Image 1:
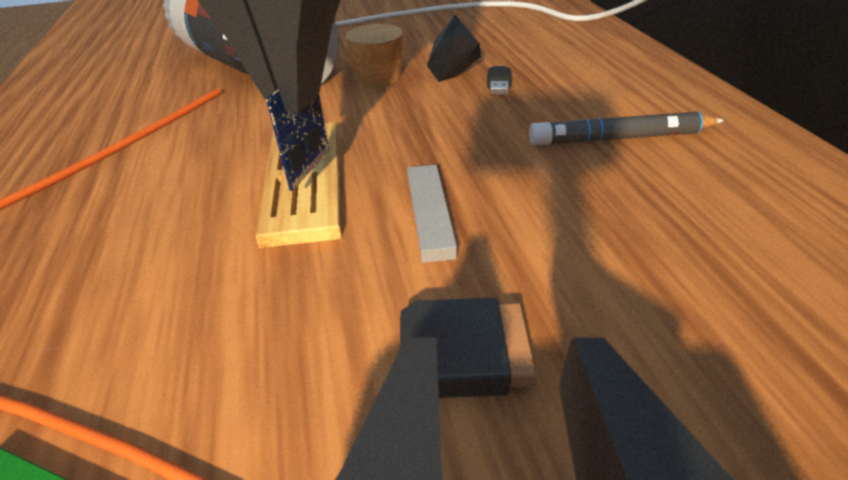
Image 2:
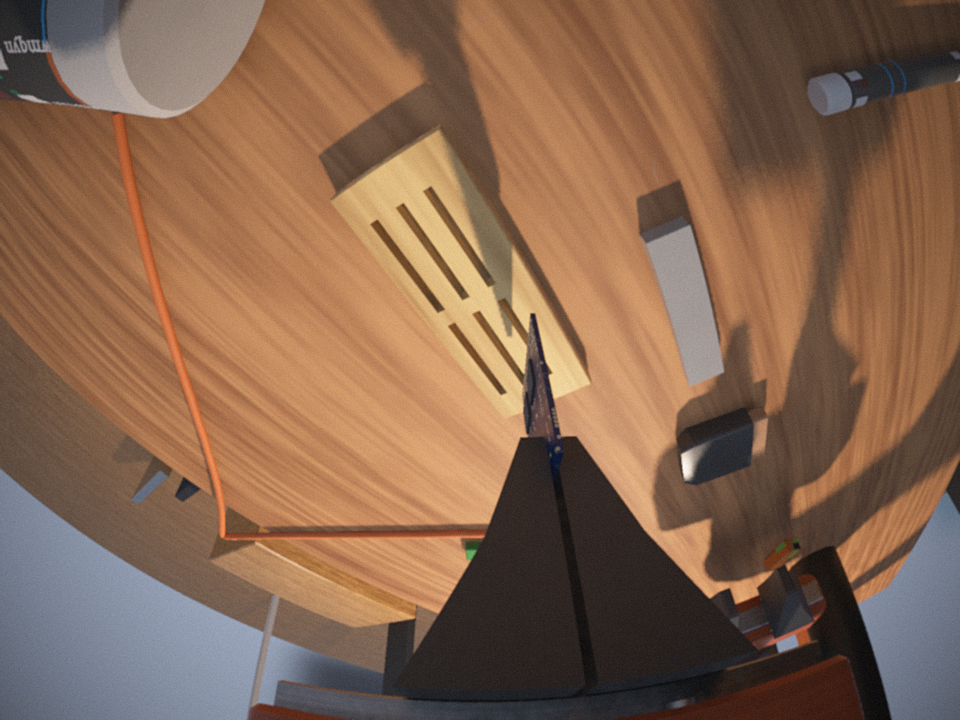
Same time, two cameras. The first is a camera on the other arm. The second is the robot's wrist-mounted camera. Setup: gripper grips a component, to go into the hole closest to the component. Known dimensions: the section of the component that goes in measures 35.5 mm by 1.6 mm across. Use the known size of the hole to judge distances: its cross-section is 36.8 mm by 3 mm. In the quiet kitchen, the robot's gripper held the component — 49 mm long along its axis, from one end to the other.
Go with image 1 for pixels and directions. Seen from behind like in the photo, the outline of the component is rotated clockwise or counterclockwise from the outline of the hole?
clockwise

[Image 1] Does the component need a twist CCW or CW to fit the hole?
It needs a 30° twist CCW.

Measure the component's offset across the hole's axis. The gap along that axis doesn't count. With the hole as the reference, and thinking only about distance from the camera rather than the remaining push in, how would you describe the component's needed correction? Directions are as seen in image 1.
Closer to the camera

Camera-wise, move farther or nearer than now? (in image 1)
Nearer

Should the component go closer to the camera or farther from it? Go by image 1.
Closer

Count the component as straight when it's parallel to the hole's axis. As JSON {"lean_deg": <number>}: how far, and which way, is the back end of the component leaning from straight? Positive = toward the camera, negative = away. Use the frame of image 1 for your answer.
{"lean_deg": 5}
